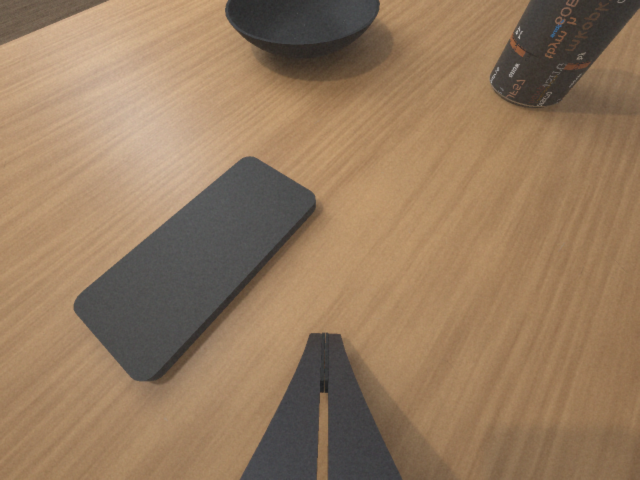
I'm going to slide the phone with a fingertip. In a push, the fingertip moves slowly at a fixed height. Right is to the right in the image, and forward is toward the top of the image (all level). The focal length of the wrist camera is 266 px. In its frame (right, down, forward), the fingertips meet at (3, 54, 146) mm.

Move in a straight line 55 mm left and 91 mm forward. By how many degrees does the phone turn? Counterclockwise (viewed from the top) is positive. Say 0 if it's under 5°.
32
